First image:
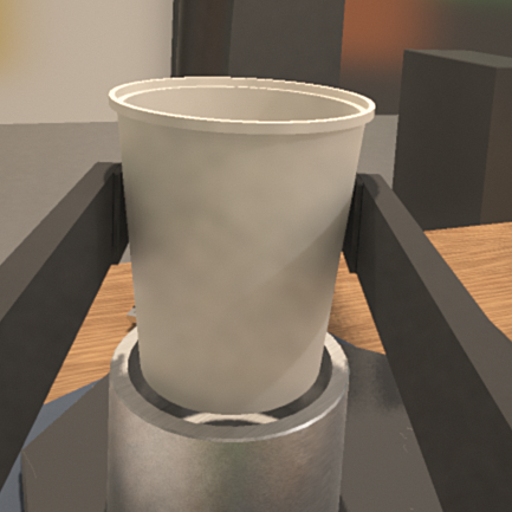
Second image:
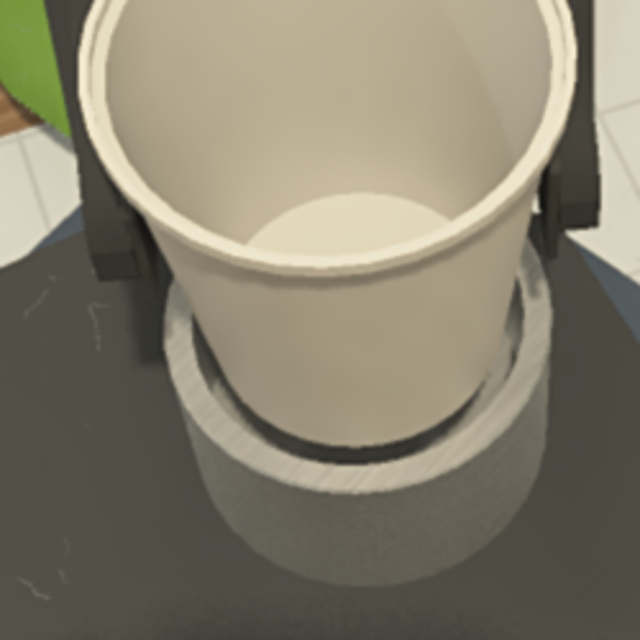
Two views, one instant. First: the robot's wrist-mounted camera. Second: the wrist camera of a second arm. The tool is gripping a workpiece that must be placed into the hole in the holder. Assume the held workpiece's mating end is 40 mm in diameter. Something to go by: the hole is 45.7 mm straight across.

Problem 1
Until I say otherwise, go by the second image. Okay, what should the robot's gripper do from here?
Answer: It's lined up and straight, so slide it straight in.
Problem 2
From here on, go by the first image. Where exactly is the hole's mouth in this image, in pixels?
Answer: [231, 357]
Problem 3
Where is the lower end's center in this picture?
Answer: [231, 356]
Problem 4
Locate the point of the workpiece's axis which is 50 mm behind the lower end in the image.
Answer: [241, 140]
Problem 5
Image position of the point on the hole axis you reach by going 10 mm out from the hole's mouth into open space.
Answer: [233, 316]
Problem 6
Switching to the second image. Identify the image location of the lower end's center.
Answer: [358, 314]
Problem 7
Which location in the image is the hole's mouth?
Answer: [358, 315]
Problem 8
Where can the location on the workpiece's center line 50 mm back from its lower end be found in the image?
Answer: [333, 103]
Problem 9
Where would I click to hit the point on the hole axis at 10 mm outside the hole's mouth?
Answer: [353, 278]
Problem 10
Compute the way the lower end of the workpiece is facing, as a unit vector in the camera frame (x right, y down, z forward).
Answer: [0.00, 0.49, 0.87]
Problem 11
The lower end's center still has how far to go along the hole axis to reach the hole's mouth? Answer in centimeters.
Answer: 0.02 cm
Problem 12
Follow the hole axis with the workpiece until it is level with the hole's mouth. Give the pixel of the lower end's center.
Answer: [358, 315]
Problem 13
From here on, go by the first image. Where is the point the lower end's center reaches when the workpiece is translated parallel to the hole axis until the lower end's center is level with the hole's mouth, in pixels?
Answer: [231, 357]
